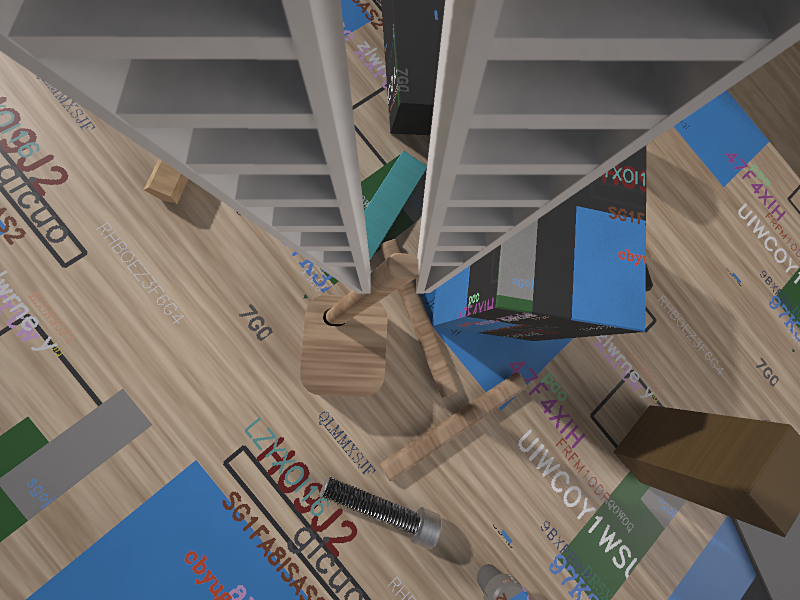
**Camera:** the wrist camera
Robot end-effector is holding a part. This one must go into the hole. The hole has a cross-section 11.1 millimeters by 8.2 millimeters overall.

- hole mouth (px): (335, 317)
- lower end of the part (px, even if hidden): (336, 316)
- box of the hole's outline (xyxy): [323, 308, 347, 326]
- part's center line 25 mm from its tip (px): (349, 307)
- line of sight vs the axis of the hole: 6 degrees
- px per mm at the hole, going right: 2.2
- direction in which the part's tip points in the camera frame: [-0.34, 0.21, 0.92]
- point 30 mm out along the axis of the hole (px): (338, 309)
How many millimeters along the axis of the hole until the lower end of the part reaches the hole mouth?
Can't tell exactly from nearly end-on: probably 0 to 16 mm. A side view would help.
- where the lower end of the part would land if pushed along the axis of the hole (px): (336, 317)
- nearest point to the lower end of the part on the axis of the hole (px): (335, 316)
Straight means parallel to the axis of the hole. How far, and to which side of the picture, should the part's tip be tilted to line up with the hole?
9° to the right
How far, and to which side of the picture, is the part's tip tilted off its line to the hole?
9° to the left
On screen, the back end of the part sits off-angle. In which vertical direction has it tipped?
Up
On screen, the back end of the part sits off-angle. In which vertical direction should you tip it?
Down
